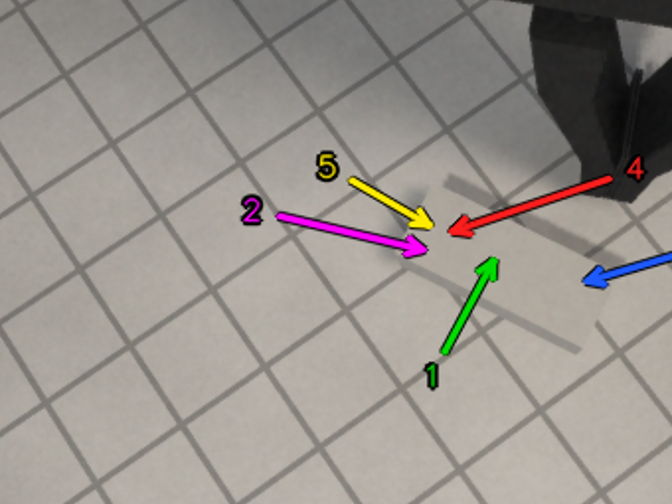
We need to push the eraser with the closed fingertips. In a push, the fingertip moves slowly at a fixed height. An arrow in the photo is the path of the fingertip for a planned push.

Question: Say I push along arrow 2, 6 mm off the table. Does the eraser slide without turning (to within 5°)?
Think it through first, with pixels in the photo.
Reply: The push goes from (279, 216) to (423, 249).
In the photo, it goes mostly right.
The center of mass is at (505, 269).
The push's line passes through the center of mass.
Pushing right, through the center of mass, slides it with almost no turn.
Answer: Yes
